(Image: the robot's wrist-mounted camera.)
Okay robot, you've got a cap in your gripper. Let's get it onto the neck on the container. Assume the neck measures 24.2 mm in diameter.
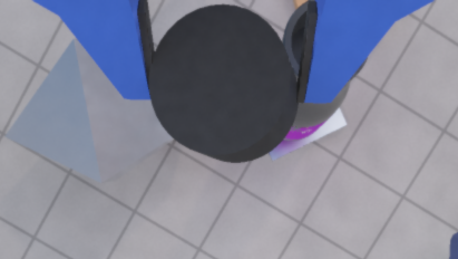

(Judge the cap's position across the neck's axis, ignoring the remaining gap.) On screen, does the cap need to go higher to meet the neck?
Yes

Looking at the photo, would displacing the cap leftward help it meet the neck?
No

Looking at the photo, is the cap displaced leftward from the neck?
Yes

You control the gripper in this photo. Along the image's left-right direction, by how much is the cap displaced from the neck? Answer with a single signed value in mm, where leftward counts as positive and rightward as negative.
+24.8 mm

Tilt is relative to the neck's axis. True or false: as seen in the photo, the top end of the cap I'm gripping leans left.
True

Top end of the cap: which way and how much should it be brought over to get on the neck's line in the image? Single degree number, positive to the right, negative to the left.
11°
